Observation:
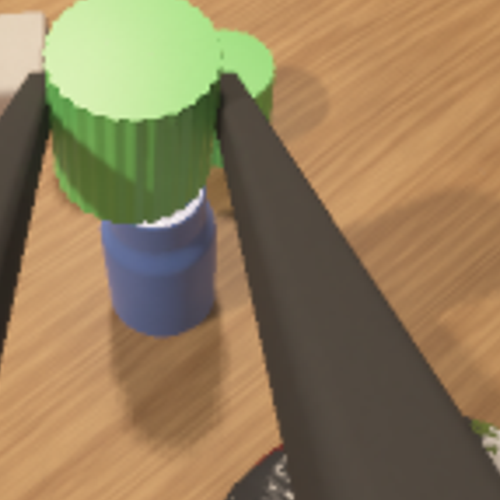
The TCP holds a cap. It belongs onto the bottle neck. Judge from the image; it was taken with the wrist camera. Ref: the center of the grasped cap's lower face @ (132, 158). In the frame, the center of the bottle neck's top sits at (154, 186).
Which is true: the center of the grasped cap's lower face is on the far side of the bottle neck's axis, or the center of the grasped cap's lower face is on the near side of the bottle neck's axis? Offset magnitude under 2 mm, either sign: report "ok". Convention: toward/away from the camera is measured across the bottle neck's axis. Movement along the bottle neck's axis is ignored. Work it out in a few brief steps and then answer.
Bottom at (132, 158), bottle neck at (154, 186)
Gap along the axis ≈ 40.5 mm
Pushed straight on, it lands at (145, 278)
Its miss has a component of 91.2 px to the near side
Scale that way ≈ 4.04 px/mm
Offset = 91.2 / 4.04 = 22.6 mm
Final answer: near side
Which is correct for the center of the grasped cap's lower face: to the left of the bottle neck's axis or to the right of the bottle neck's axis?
left
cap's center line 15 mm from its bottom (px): (132, 102)
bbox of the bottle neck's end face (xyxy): [106, 148, 203, 227]
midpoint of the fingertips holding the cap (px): (132, 90)
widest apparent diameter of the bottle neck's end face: 96 px
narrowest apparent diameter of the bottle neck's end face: 78 px
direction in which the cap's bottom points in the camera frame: [0.00, 0.64, 0.77]
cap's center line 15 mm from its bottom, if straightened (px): (126, 101)
